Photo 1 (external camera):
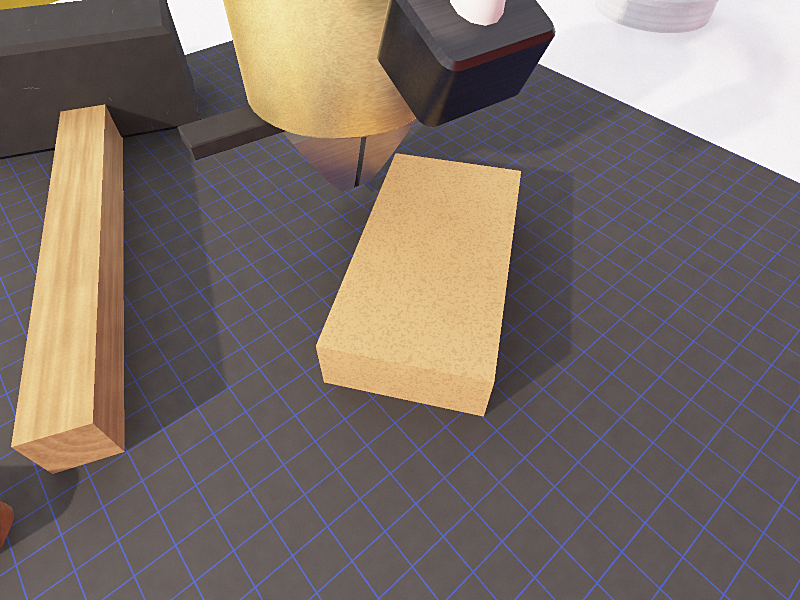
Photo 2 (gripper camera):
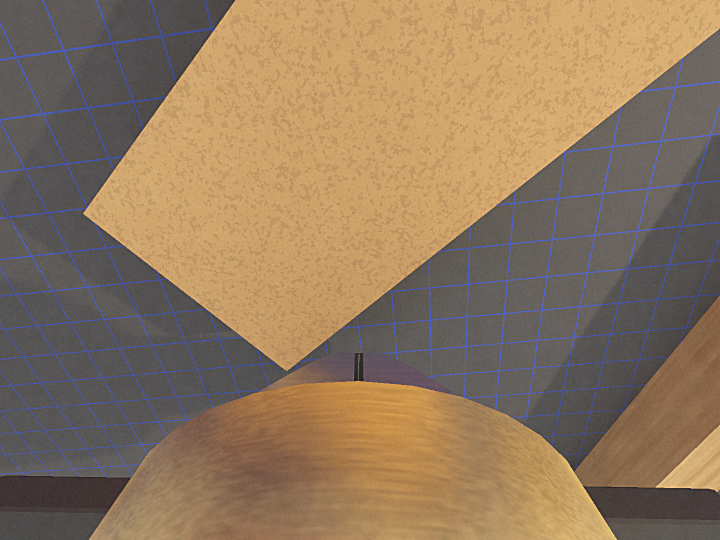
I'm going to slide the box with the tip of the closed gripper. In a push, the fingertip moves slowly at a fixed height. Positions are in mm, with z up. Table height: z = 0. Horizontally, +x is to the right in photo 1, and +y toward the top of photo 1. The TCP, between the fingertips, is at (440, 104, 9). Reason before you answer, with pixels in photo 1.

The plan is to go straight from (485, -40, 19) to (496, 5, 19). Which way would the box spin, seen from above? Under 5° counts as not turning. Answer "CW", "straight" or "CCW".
Center of mass: (433, 265)
Path: (473, 463) to (491, 335)
Looking along the push, its line passes 27 mm right of the center of mass.
Pushing on the right turns it counterclockwise.
Answer: CCW
